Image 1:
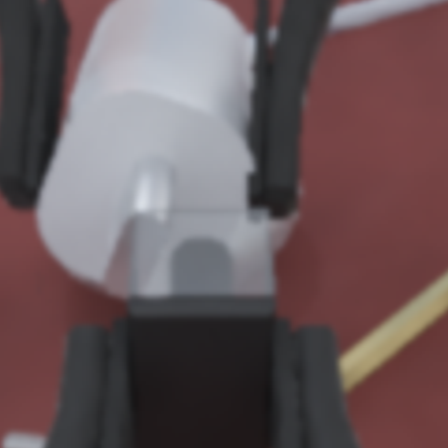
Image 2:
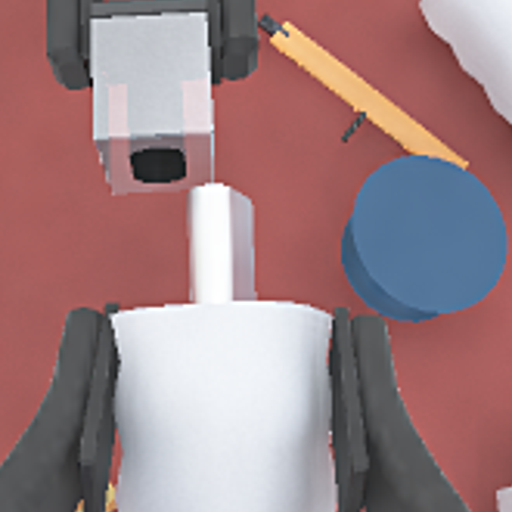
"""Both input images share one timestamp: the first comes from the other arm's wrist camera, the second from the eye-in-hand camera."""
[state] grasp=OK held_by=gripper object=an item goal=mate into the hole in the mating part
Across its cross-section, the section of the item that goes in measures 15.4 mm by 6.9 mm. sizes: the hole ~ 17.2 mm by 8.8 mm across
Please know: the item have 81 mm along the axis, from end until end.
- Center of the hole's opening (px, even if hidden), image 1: [201, 288]
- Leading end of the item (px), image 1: [135, 256]
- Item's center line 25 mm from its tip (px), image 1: [146, 182]
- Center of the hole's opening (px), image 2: [158, 166]
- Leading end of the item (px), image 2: [220, 195]
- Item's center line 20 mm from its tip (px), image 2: [224, 321]
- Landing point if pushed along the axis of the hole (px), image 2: [218, 159]
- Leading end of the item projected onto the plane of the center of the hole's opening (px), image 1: [133, 279]
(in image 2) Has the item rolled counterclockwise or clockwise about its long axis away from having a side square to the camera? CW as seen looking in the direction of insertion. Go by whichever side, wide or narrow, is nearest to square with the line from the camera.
Counterclockwise
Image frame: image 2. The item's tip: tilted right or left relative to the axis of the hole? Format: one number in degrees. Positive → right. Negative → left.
2
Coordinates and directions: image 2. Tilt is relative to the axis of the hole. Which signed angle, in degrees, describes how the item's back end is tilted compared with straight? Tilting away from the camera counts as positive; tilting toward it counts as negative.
+4°
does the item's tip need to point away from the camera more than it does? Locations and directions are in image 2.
yes
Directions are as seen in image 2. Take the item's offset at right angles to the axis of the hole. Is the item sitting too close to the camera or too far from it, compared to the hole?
Too close
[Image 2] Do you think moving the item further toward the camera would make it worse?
Yes
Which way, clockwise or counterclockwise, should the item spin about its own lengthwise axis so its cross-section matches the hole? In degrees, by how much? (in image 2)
22° clockwise
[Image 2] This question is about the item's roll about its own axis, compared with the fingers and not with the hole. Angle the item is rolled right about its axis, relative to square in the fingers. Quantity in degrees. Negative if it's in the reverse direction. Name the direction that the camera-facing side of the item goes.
-21
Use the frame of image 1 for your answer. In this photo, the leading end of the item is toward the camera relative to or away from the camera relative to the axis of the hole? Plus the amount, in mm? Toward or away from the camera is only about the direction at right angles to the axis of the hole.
1.0 mm toward
